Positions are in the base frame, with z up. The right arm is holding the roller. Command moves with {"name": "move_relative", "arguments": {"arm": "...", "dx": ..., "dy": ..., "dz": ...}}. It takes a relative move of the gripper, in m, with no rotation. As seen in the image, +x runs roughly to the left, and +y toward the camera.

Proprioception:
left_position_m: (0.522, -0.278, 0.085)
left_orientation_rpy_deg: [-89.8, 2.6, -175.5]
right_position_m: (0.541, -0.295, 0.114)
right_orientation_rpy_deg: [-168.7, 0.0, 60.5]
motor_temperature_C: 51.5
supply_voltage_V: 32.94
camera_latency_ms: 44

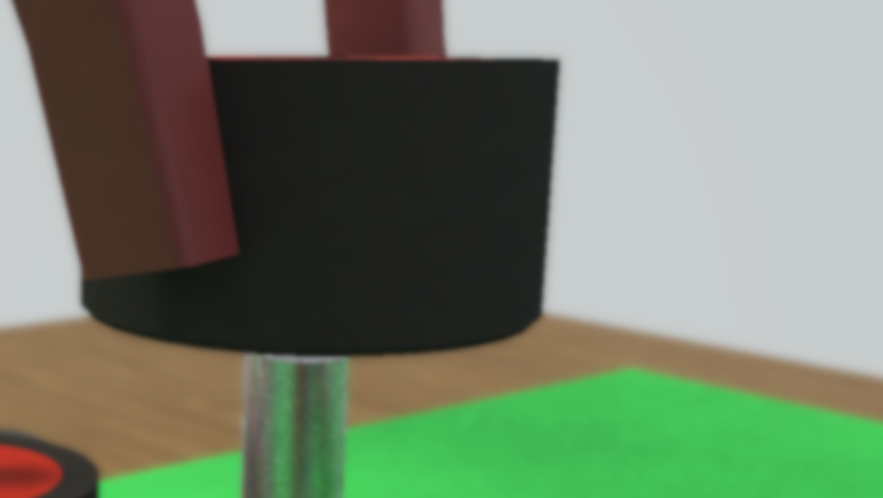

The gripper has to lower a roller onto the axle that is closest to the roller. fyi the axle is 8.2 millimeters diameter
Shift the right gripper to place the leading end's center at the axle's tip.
{"name": "move_relative", "arguments": {"arm": "right", "dx": 0.000, "dy": -0.007, "dz": -0.005}}

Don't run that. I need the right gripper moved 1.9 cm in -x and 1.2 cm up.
{"name": "move_relative", "arguments": {"arm": "right", "dx": -0.019, "dy": 0.000, "dz": 0.012}}
